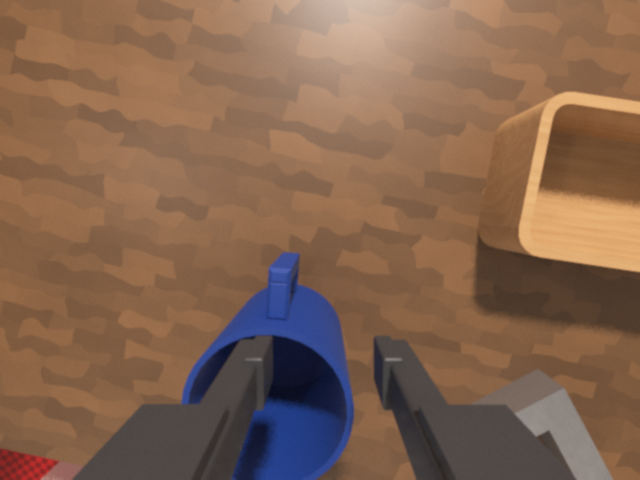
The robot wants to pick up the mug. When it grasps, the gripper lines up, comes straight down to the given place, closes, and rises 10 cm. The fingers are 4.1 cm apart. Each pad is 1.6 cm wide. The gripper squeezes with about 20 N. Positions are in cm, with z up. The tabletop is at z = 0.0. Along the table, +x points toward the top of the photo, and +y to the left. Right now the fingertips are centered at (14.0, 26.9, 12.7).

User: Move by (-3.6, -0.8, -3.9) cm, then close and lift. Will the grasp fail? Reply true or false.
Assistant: false

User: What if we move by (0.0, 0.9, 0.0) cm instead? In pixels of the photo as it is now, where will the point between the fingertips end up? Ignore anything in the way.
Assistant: (300, 356)

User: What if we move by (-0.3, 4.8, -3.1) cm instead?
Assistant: (227, 334)
